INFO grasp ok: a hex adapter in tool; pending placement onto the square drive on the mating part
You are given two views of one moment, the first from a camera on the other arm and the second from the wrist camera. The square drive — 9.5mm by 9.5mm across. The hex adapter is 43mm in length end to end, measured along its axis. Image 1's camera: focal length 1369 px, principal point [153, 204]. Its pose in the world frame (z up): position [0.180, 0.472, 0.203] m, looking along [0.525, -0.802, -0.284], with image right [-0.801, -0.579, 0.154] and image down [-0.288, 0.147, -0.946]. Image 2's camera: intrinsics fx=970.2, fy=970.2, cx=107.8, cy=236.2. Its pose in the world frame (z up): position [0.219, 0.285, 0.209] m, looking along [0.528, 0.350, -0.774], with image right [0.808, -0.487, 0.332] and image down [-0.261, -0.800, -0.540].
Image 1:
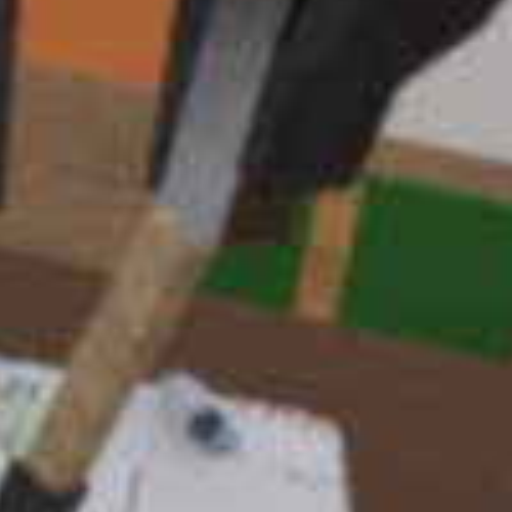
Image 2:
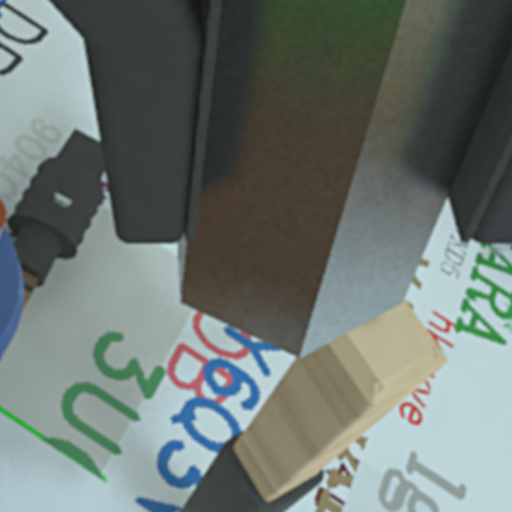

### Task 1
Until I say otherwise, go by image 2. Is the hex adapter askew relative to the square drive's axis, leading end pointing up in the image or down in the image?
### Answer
Down
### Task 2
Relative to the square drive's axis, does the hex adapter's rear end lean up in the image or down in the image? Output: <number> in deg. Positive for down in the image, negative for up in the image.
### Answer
-13
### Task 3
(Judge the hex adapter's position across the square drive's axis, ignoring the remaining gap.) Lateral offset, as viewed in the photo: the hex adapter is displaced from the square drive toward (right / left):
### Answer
Left
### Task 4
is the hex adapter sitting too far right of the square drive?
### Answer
no
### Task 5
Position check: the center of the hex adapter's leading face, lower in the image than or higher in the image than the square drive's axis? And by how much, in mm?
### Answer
Higher, 4 mm
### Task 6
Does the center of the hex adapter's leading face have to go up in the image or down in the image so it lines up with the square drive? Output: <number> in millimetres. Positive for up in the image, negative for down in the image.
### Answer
-4
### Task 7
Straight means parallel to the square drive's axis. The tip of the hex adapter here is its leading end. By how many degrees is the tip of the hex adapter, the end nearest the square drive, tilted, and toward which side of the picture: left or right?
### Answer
2° to the right
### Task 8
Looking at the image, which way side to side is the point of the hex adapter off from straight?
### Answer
Right
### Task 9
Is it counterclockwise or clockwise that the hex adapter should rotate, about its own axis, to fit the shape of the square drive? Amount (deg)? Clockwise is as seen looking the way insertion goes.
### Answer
Counterclockwise, 29 degrees
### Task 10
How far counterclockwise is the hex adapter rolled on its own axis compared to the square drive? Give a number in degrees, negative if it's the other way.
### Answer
-29
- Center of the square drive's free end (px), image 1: [189, 218]
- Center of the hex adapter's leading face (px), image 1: [225, 205]
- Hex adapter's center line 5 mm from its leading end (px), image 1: [234, 177]
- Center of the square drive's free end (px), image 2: [387, 337]
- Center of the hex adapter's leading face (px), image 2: [283, 253]
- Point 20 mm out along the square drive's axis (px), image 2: [463, 254]
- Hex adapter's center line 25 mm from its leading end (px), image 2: [336, 31]
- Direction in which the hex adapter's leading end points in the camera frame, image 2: [0.00, 0.62, 0.79]
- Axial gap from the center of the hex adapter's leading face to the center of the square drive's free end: 11 mm
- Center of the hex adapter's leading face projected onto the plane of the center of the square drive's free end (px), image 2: [262, 297]
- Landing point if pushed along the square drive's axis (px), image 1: [194, 261]
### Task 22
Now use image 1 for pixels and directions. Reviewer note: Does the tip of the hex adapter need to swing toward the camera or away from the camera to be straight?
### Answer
The tip needs to swing 10° toward the camera.
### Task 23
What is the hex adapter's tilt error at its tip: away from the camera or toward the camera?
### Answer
The tip is off by 10° away from the camera.
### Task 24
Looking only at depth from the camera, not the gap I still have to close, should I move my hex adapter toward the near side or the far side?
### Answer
Toward the far side.
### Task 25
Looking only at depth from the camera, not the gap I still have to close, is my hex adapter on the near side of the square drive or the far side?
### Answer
It's on the near side.
